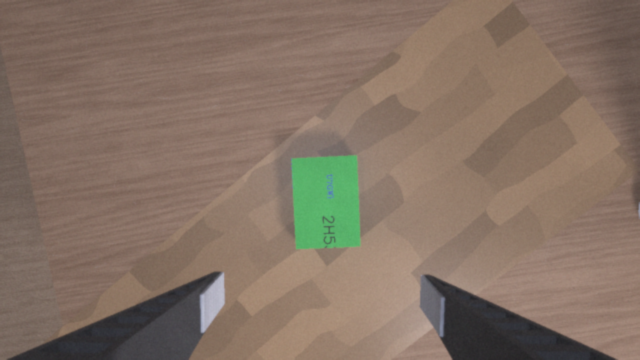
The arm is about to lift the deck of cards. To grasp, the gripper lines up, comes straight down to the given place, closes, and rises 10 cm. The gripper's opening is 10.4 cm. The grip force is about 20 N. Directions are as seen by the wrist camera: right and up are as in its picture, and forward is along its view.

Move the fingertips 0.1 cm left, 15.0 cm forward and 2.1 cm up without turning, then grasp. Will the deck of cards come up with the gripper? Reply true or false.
true

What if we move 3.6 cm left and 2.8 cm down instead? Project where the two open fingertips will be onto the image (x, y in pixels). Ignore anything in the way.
[157, 340] and [351, 343]

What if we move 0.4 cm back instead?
[221, 291] and [423, 294]

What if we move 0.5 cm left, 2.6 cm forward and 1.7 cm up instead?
[231, 243] and [394, 245]

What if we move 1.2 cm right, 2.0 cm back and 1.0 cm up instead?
[233, 285] and [465, 288]

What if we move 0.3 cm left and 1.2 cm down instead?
[218, 309] and [414, 312]

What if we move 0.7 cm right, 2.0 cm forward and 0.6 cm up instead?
[248, 263] and [418, 266]

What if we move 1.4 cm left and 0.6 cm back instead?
[193, 292] and [397, 295]

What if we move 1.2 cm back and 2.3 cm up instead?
[215, 251] and [429, 254]
